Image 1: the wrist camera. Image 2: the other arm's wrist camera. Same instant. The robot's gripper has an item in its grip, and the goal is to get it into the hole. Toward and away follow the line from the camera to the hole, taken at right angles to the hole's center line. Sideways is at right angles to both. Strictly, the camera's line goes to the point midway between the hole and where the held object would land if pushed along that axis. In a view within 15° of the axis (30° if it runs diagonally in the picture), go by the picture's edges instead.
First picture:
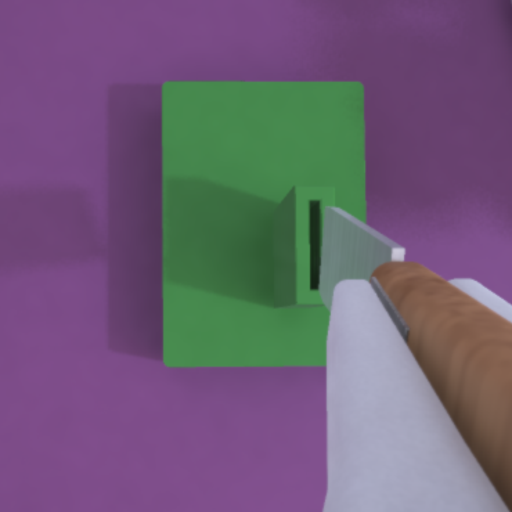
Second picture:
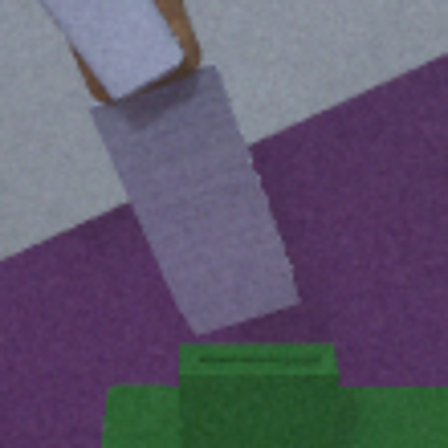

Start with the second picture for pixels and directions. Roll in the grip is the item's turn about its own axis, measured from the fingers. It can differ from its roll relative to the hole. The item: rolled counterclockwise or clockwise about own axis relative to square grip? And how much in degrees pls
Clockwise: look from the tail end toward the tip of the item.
0°

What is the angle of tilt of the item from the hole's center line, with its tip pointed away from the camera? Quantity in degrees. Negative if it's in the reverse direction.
1

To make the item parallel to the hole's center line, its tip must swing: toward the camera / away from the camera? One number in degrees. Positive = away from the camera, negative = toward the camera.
-1

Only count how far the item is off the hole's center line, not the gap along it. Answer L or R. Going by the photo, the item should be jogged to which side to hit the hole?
R

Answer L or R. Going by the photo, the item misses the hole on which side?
L

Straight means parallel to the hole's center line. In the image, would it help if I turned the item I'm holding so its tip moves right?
No

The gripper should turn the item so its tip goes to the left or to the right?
So the tip goes to the left.
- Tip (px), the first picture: [323, 249]
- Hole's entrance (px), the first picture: [315, 244]
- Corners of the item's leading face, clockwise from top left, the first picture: [325, 206], [329, 206], [322, 290], [318, 290]
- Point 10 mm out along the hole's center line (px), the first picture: [323, 239]
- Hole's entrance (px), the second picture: [258, 358]
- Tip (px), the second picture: [247, 318]
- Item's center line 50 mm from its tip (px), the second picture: [162, 111]
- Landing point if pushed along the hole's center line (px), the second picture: [246, 357]
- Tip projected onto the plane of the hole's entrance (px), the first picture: [315, 254]
